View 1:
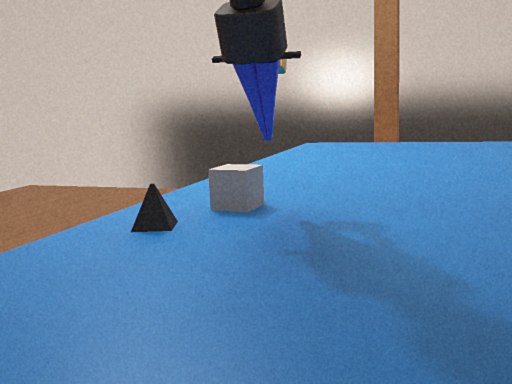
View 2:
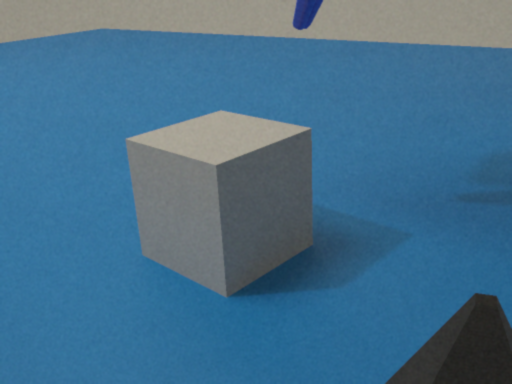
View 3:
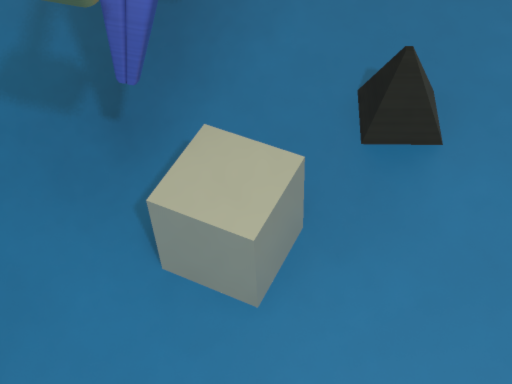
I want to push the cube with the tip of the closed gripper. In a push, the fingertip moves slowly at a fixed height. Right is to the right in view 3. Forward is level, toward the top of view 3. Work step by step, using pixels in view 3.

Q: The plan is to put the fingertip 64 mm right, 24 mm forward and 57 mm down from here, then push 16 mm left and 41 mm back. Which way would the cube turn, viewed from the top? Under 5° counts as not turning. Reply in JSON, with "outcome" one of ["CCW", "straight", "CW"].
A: Center of mass: (230, 214)
Path: (269, 131) to (238, 189)
The line of the push goes through the center of mass.
That leaves almost no lever to turn it.
Answer: {"outcome": "straight"}
